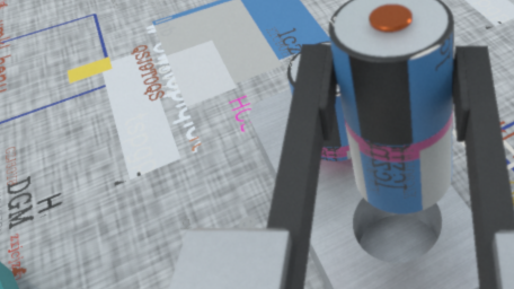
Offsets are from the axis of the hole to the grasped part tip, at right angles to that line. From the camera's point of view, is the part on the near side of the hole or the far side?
The near side.

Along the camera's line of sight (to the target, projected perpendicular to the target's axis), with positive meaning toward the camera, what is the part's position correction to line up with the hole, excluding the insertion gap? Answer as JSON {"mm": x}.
{"mm": -1}

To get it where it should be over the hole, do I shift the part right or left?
left

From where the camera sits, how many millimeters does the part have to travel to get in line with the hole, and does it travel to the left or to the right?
2 mm, to the left

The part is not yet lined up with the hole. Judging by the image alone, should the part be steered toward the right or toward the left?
Toward the left

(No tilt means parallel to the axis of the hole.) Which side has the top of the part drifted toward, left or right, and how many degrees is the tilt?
Left, 2°

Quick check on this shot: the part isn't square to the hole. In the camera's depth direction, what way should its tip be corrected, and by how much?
Away from the camera, 3°
